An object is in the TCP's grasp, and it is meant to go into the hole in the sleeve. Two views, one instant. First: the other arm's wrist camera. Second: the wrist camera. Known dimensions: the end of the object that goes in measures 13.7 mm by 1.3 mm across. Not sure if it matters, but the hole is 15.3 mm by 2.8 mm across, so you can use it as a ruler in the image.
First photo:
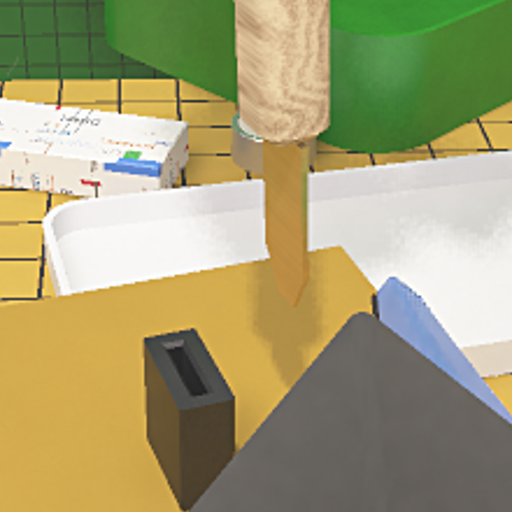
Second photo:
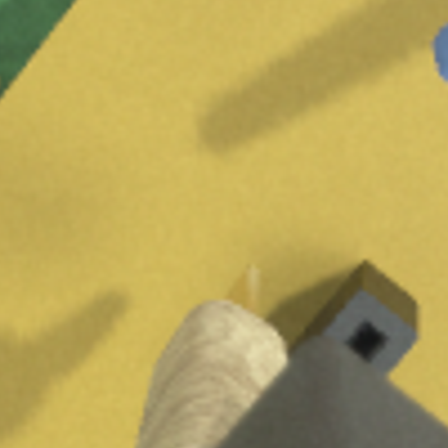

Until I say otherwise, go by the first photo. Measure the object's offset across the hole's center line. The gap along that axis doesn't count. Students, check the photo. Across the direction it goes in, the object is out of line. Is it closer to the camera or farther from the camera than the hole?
Farther
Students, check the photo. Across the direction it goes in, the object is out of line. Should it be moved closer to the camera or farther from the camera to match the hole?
Closer
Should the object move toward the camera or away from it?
toward
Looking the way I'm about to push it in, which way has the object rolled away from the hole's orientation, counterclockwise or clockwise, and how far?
Counterclockwise, 6°.
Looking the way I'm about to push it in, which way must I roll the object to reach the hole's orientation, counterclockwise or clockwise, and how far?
Clockwise, 6°.
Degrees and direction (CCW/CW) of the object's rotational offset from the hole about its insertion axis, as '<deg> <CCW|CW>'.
6 CCW
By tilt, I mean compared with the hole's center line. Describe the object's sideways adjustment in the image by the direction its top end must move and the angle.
Right, 3°
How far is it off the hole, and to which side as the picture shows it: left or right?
17.4 mm to the right
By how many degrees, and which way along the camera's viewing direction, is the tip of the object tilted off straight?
2° away from the camera
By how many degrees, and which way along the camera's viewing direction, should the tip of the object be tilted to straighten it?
2° toward the camera
